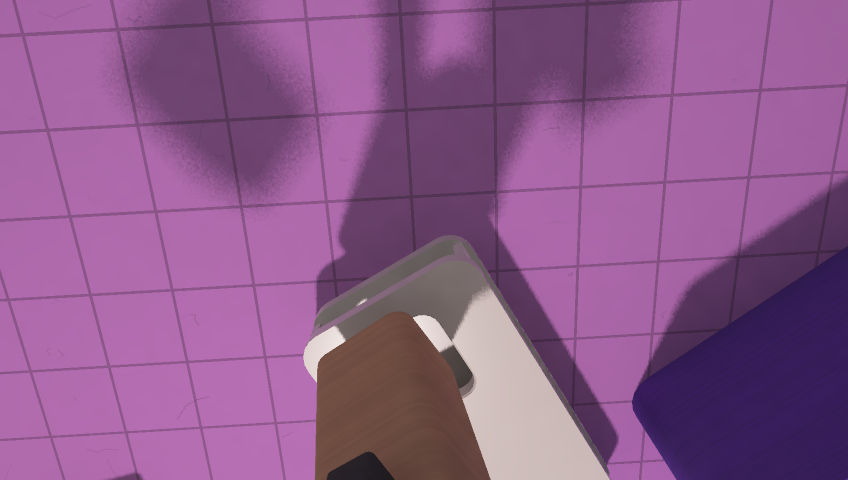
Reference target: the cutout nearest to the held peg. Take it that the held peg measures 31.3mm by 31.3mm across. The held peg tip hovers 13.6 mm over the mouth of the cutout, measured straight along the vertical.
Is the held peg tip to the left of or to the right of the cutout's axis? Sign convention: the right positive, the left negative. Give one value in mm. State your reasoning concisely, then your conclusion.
Tip at x=386, y=369, cutout at x=412, y=373
Gap along the axis ≈ 13.6 mm
Pushed straight in, it lands at x=388, y=346
Its miss has a component of 24.7 px to the left
Scale that way ≈ 3.16 px/mm
Offset = 24.7 / 3.16 = 7.8 mm
Answer: -7.8
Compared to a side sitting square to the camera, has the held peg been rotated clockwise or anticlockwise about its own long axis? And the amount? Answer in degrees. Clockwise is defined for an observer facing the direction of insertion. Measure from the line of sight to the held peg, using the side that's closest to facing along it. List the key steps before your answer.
Across its tip, its midline runs from x=344, y=396 to x=428, y=342
Square to the camera, that would run from x=335, y=379 to x=436, y=360
So it's rolled about 26° anticlockwise
Answer: 26° anticlockwise
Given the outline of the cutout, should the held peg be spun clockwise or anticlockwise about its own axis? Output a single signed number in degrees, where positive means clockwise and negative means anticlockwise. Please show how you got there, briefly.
Across its tip, its midline runs from x=344, y=396 to x=428, y=342
Matched to the cutout, that would run from x=344, y=395 to x=429, y=343
So it's rolled about 1° anticlockwise
Answer: 1
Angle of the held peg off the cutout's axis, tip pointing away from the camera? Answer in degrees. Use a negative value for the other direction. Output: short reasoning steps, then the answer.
If it were straight, the held peg would be seen about 31° from end-on
It's seen about 36° from end-on
Its tail end leans 36 - 31 = 5° further from the camera, so its tip points nearer to the camera
Answer: -5
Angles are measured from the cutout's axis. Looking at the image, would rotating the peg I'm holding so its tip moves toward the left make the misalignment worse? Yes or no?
Yes
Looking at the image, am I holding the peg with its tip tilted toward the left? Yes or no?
Yes
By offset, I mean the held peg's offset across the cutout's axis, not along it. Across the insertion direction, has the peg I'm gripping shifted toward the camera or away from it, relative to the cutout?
It has shifted toward the camera.
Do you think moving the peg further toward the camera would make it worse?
Yes
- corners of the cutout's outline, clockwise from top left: x=341, y=359, x=429, y=309, x=481, y=387, x=396, y=432
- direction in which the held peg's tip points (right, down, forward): [-0.16, -0.38, 0.91]
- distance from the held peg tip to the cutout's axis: 12.3 mm
